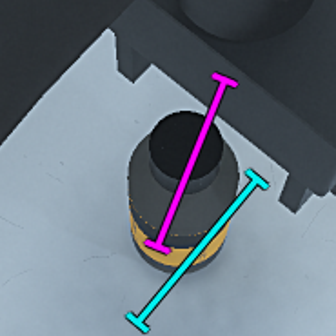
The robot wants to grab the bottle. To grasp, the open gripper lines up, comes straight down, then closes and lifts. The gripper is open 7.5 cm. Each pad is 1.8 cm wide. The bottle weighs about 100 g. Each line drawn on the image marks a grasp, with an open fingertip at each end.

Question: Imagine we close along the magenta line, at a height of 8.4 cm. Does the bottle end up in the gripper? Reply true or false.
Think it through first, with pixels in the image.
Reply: Open fingertips: [157, 246] and [224, 80]
Way in: clear.
The fingers overlap it by 2.1 cm from their tips.
Width at the pads: 3.0 cm
Once gripped, the pads press on it about 30° from head-on.
Weight: about 100 g
Center of mass: [181, 197], 0.2 cm horizontally from the middle of where it's gripped
The pads can hold that.
Answer: true
